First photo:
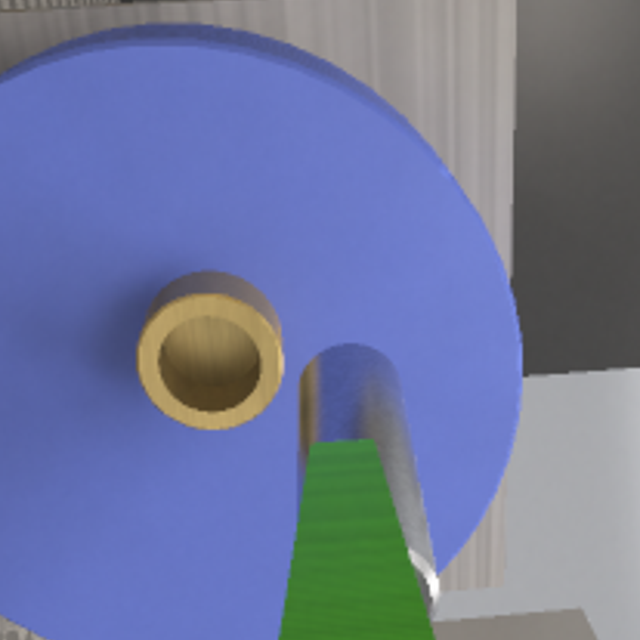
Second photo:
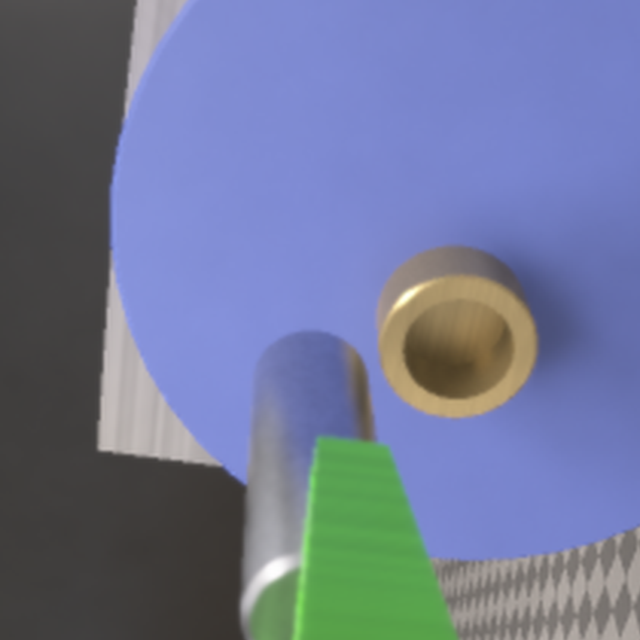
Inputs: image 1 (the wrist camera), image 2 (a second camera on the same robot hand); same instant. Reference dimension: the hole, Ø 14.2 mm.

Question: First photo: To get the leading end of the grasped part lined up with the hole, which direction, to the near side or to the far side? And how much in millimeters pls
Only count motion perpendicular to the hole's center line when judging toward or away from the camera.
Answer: far side, 2 mm
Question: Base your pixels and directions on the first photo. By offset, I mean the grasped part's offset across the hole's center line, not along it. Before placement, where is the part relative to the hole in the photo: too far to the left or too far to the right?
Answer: It's too far to the right.
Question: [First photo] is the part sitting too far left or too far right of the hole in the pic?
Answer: too far right
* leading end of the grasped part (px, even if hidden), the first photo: [349, 389]
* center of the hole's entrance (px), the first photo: [210, 365]
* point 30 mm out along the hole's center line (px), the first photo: [199, 462]
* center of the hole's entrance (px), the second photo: [459, 350]
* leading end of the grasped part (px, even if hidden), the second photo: [310, 381]
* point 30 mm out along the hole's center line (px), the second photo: [483, 476]
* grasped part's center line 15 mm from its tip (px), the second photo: [313, 443]
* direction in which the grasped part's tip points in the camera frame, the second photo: [-0.06, -0.55, 0.83]
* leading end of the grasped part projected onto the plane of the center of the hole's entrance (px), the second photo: [312, 331]
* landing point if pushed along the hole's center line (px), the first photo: [342, 351]
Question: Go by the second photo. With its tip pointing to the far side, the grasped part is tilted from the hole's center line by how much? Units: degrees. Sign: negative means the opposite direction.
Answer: 2
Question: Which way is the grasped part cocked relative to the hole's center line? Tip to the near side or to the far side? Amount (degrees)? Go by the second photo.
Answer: far side, 2°
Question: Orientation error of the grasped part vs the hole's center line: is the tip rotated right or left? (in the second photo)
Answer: left
